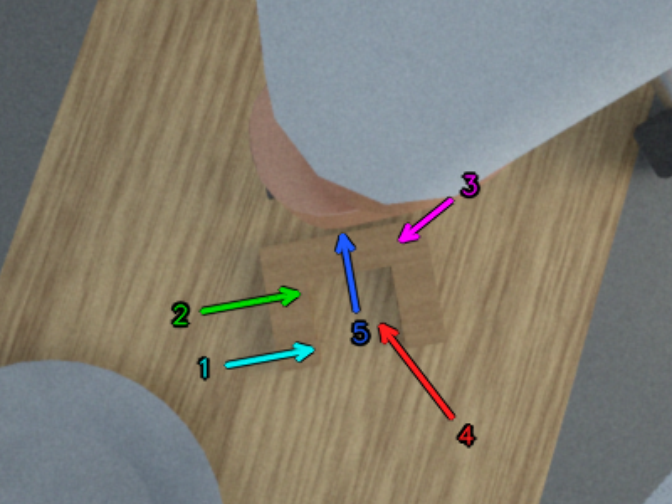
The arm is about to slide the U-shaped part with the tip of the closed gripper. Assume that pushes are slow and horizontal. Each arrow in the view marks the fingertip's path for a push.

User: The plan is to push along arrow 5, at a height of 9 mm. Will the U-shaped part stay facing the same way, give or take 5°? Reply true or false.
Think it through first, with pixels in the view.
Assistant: The push goes from (356, 310) to (342, 236).
In the view, it goes mostly up.
The center of mass is at (350, 283).
The push's line passes through the center of mass.
Pushing up, through the center of mass, slides it with almost no turn.
Answer: true
